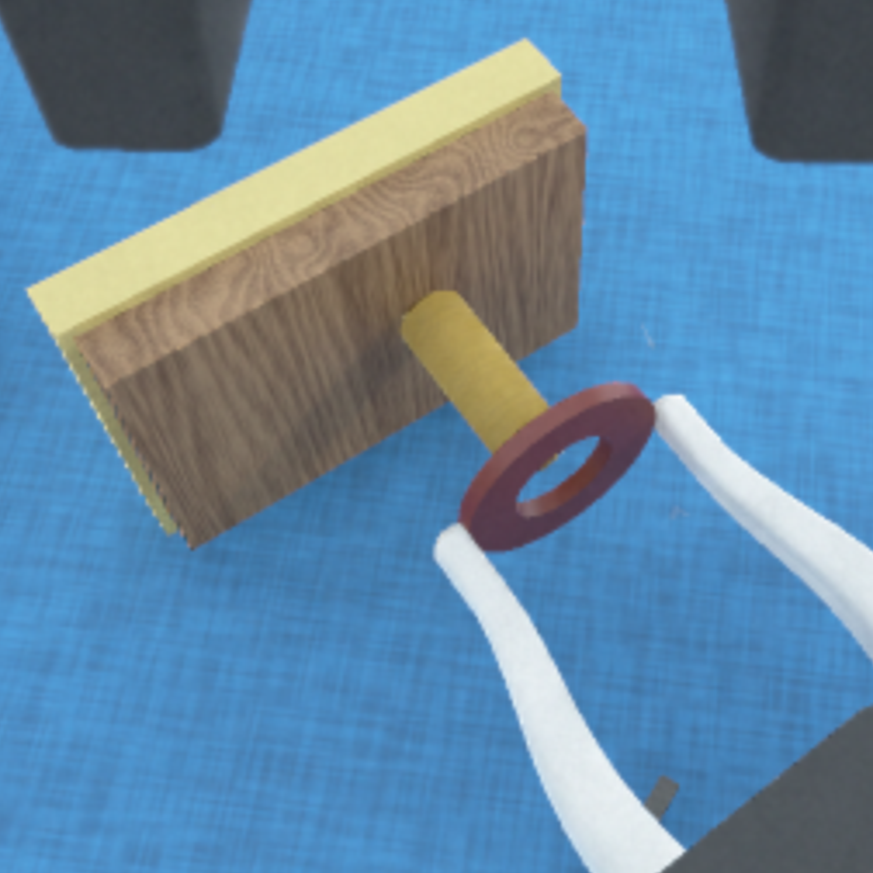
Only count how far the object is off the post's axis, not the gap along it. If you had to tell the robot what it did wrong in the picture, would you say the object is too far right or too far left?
I'd say it's too far right.
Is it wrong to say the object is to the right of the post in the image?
No
